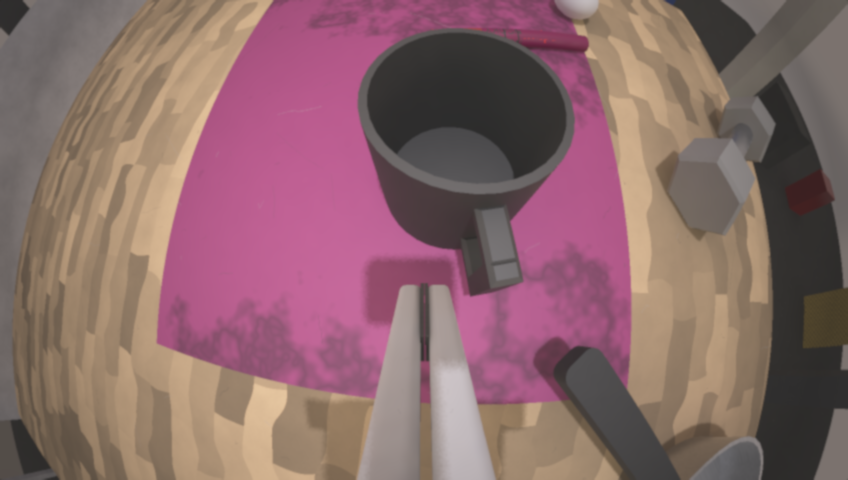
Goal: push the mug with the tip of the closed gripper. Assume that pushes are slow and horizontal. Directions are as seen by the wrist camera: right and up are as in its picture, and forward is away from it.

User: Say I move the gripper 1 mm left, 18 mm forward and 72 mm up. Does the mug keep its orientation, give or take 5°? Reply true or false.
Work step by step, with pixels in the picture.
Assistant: The push goes from (424, 295) to (421, 116).
In the picture, it goes mostly up.
The center of mass is at (460, 164). Projected to the push's height, it's at (467, 135).
The push's line passes left of the center of mass.
Pushing up, left of the center of mass, turns it clockwise.
Answer: false
